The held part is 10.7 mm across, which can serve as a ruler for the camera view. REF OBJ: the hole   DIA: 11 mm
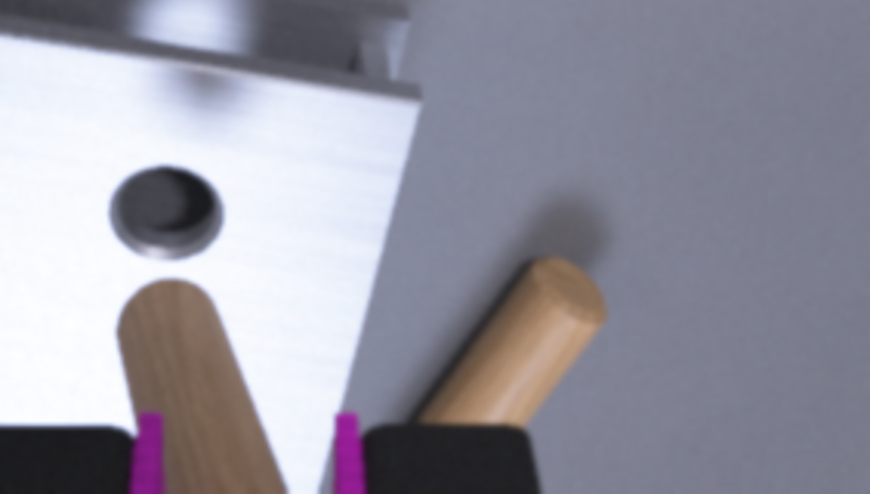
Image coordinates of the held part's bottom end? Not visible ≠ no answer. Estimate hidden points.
(167, 325)
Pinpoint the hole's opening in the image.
(166, 214)
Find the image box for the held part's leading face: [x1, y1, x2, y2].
[123, 282, 209, 367]
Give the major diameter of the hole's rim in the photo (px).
100
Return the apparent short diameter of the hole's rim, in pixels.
83
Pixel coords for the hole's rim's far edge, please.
(162, 255)
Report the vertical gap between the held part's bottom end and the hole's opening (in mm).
16.5
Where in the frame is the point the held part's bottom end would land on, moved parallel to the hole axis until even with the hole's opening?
(175, 220)
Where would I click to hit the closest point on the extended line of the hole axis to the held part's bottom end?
(156, 318)
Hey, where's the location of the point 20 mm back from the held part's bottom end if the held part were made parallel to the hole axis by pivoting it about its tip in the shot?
(154, 482)
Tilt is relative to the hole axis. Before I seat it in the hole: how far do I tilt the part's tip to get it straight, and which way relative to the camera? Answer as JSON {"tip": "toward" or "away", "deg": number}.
{"tip": "toward", "deg": 18}
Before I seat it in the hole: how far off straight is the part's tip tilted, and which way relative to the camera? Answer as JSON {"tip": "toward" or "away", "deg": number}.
{"tip": "away", "deg": 18}
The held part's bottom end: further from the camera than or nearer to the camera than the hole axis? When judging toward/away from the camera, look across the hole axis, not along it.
Further
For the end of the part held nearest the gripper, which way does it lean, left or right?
right
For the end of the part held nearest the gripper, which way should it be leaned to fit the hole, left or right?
left
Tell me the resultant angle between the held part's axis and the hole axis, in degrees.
20
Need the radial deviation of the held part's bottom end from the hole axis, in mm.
1.3
